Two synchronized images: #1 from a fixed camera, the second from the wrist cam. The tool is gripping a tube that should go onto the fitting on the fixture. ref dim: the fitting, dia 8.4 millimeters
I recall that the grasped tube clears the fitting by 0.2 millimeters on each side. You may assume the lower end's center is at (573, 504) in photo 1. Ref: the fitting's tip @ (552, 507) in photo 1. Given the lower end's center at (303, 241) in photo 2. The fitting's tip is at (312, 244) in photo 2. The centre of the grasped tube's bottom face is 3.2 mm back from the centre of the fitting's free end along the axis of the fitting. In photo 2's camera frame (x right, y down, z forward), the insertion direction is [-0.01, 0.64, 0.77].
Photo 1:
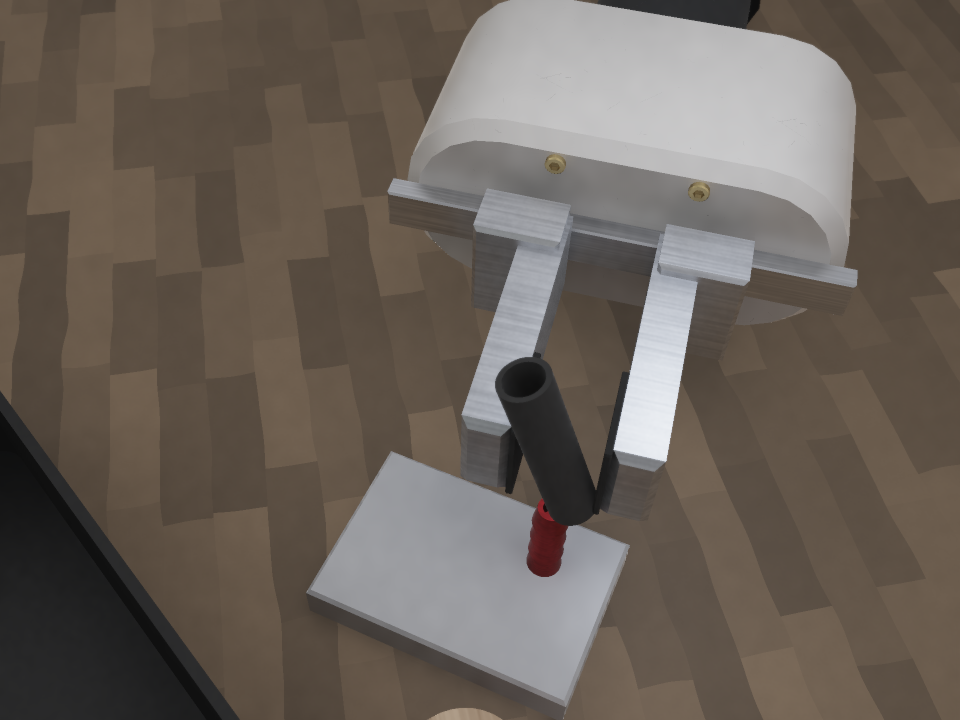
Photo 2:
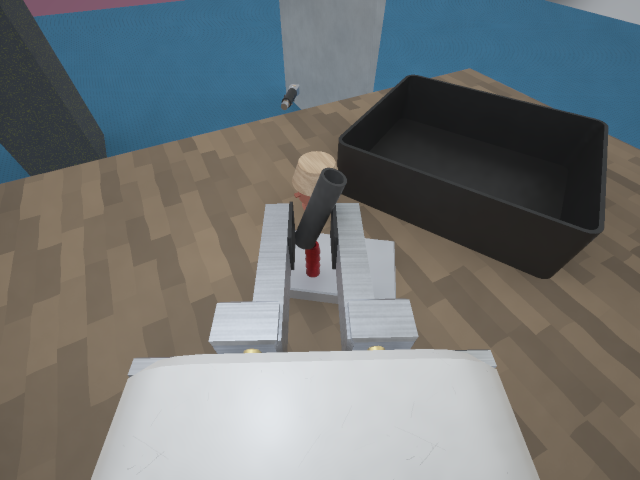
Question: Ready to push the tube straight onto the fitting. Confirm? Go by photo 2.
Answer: No. Swing the tube's tail end 19° left, pivoting on its lower end. Move the tube 4.4 mm right. Then push it straight on.
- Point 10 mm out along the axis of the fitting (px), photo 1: (556, 483)
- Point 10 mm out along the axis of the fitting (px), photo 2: (312, 232)
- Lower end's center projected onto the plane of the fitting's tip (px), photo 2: (304, 245)
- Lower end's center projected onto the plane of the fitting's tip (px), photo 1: (571, 511)
